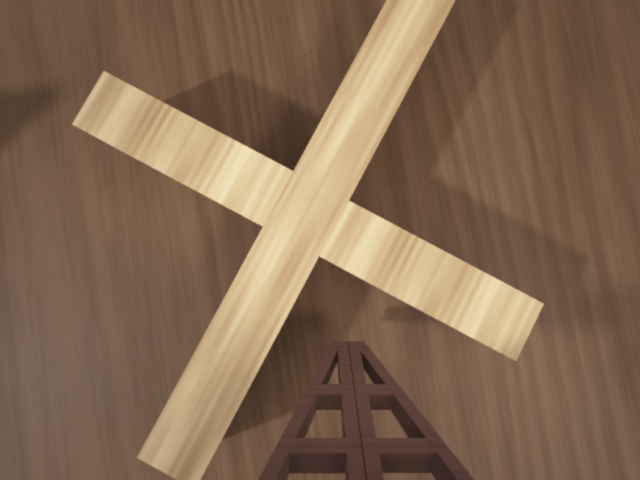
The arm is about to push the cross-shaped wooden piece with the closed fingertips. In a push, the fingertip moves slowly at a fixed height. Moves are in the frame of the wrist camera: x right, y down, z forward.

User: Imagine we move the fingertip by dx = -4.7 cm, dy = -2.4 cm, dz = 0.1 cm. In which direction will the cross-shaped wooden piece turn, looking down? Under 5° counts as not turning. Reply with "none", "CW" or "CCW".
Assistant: CW
